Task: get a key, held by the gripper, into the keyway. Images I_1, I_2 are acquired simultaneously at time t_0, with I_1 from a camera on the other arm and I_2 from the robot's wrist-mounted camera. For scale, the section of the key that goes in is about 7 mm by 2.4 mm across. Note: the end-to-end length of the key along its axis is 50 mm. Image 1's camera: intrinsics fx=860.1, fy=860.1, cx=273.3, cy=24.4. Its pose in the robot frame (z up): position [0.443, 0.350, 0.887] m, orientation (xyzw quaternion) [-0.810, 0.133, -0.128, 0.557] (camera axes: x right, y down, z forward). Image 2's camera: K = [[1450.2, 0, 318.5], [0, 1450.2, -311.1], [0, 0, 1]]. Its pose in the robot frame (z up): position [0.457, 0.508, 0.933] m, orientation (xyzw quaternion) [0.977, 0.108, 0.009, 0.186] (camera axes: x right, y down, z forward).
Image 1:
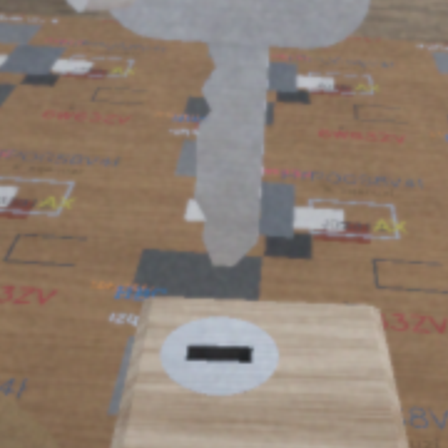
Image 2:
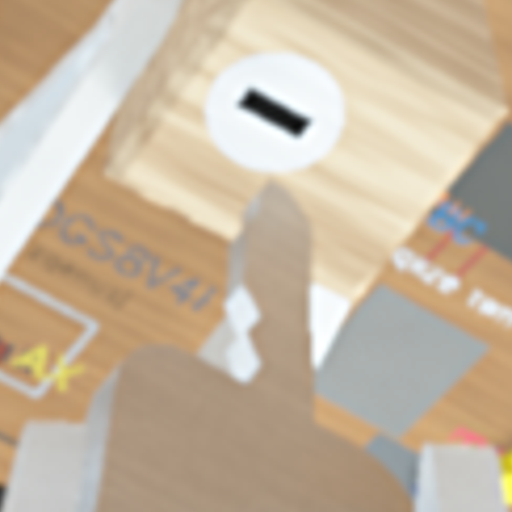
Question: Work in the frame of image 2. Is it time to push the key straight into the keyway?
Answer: Not yet. Twist the key 3° counterclockwise, as seen from its rear end. Then guide it straight in.
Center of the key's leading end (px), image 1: [224, 259]
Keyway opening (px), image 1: [219, 353]
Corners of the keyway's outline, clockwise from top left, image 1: [187, 344], [253, 347], [253, 363], [185, 361]
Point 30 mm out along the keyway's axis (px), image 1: [231, 100]
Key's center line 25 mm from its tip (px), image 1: [234, 34]
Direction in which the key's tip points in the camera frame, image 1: [-0.06, 0.96, 0.29]
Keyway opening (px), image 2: [274, 112]
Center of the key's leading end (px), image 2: [272, 193]
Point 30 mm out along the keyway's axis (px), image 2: [267, 348]
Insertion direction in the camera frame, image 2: [-0.01, -0.31, 0.95]
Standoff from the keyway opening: 1.19 cm
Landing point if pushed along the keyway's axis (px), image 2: [274, 112]
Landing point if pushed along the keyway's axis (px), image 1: [219, 354]
